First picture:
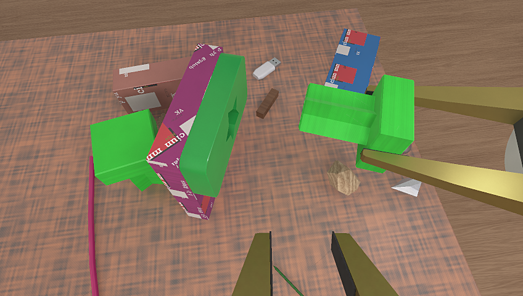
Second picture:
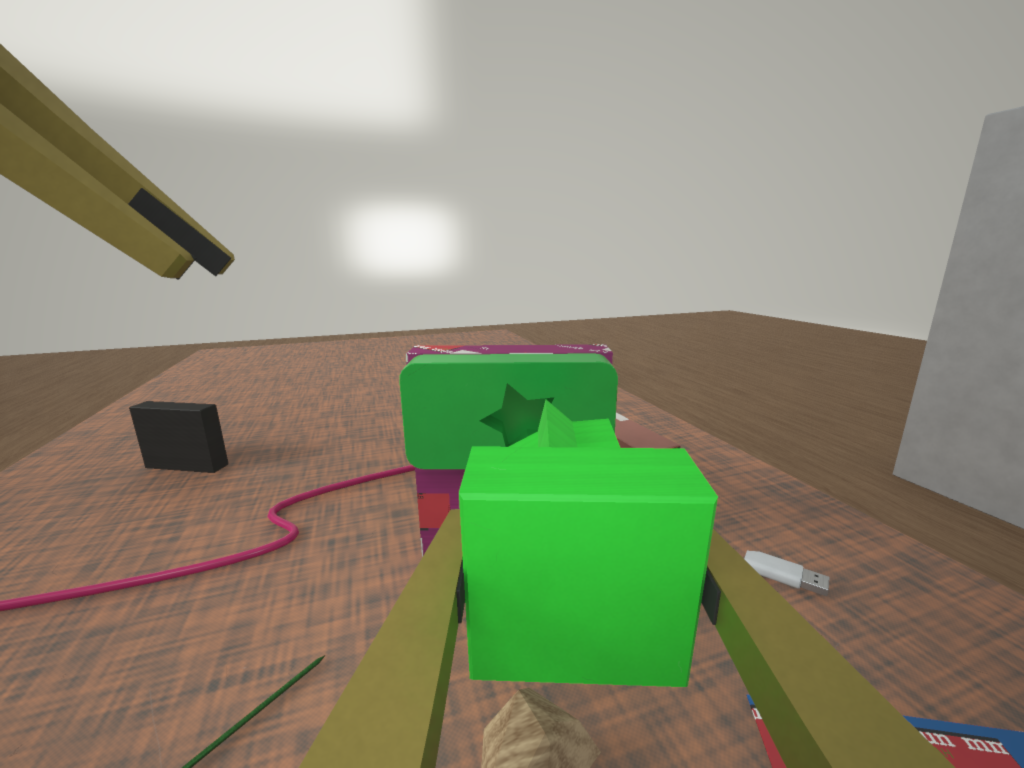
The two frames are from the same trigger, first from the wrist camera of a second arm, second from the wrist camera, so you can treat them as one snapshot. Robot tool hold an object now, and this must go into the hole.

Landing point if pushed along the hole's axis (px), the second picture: (552, 400)
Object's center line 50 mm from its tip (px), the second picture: (573, 530)
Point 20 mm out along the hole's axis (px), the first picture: (256, 125)
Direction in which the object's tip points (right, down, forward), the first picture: [-0.97, -0.22, 0.09]

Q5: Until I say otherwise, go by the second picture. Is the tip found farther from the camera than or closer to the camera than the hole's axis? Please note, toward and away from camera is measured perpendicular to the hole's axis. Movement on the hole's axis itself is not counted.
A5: Closer

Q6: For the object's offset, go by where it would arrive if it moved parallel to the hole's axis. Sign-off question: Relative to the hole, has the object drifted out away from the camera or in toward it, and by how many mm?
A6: In toward the camera, 8.8 mm
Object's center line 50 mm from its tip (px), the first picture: (366, 122)

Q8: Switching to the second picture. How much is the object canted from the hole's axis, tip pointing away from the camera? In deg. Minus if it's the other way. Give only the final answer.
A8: -2

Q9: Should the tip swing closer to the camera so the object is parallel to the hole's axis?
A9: No
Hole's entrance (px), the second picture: (520, 420)
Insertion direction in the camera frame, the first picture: [-0.98, -0.18, 0.11]
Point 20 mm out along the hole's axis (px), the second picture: (520, 436)
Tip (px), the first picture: (302, 108)

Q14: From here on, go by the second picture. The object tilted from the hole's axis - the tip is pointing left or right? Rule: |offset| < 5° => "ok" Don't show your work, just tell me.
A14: ok
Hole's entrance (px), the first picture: (232, 120)
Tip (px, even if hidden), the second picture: (561, 446)
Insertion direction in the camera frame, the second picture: [0.02, -0.29, 0.96]
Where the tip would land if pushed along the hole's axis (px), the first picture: (236, 97)
